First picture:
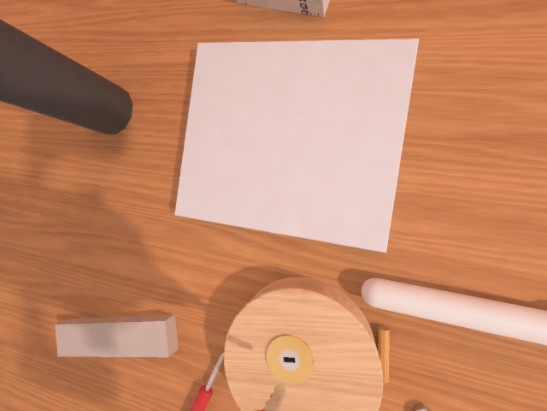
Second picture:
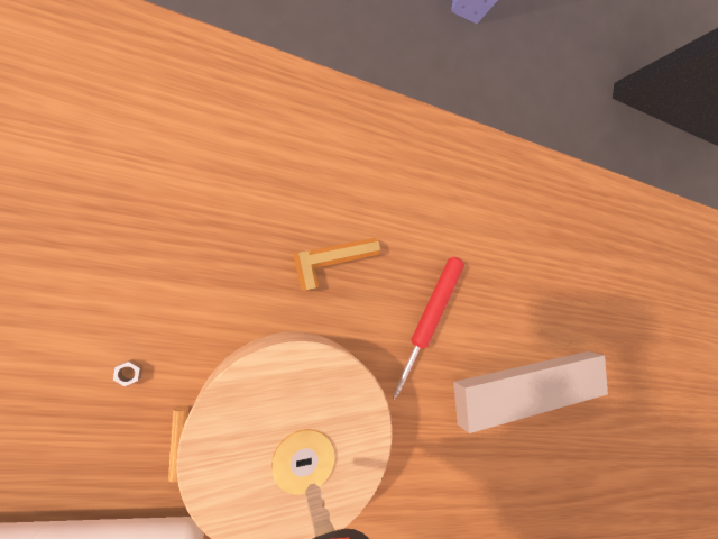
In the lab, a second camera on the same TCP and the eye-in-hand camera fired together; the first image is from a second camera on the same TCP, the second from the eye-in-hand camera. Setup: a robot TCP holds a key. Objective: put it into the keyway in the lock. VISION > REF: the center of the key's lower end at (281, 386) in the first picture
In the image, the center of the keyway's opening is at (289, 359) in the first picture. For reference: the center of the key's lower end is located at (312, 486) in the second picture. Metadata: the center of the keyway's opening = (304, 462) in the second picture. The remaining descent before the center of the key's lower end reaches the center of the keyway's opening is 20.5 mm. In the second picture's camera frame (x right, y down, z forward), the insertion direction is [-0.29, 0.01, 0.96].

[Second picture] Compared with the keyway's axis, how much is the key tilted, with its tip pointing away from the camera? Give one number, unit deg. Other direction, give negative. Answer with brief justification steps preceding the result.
Tip at (312, 486)
20 mm back along its center line: (324, 529)
If it were straight, that would be at (321, 524)
The difference has a component of 6.2 px away from the camera
At about 2.88 px/mm, that's 6.2 / 2.88 = 2.2 mm
Its back end leans asin(2.2 / 20) = 6° that way, so its tip points toward the camera
So: -6

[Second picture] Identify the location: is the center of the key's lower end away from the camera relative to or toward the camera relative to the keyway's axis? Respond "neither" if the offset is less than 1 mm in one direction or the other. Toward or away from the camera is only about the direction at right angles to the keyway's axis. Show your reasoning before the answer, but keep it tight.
The second picture: tip at (312, 486), keyway at (304, 462)
The first picture: tip at (281, 386), keyway at (289, 359)
Let g be the gap along the axis, d the offset away from the second picture's camera, and s the offset to the right in the second picture
s ≈ 0.7 mm
In the second picture it looks 8.9 mm out along the axis: 0.5 g + 0.86 d = 8.9
In the first picture it looks 12.4 mm out along the axis: 0.53 g - 0.71 d + 0.46 s = 12.4
Solving: g = 20.6 mm, d = -1.6 mm
So: toward
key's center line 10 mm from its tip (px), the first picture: (275, 398)
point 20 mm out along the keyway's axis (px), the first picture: (282, 382)
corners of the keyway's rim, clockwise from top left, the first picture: (283, 356), (294, 357), (295, 362), (283, 362)
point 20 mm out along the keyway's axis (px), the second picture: (311, 490)
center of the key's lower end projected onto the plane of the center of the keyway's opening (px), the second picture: (304, 458)
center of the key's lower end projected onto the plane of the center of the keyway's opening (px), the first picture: (288, 362)
